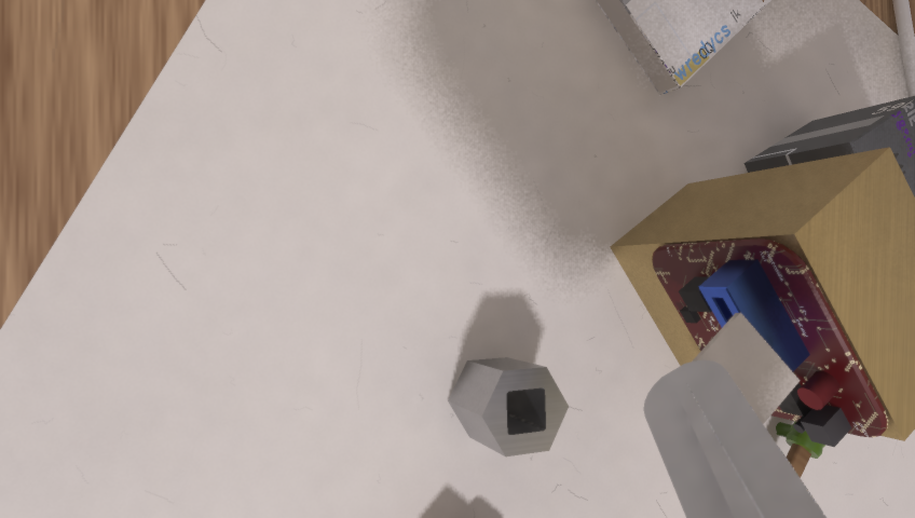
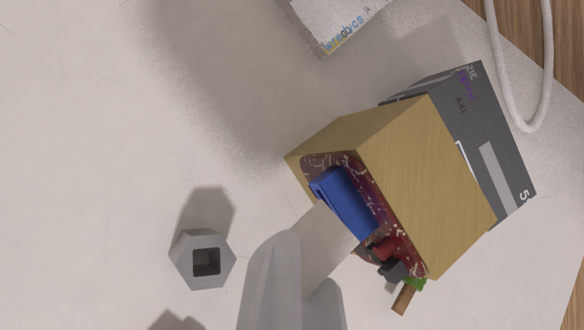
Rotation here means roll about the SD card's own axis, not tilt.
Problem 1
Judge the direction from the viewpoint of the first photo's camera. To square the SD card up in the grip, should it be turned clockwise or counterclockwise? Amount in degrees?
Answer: clockwise, 14°
